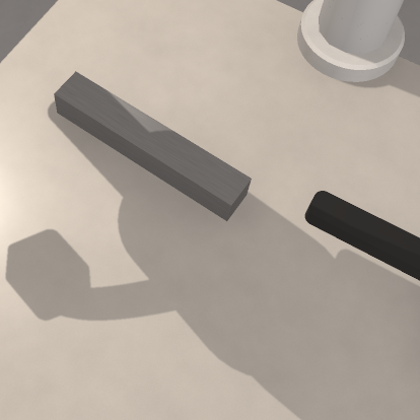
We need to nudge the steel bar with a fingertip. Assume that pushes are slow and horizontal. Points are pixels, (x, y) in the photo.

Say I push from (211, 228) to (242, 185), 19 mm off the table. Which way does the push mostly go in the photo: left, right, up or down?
up

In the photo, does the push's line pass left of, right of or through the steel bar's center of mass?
Right of it

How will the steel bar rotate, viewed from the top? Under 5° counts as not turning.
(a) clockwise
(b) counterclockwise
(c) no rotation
b
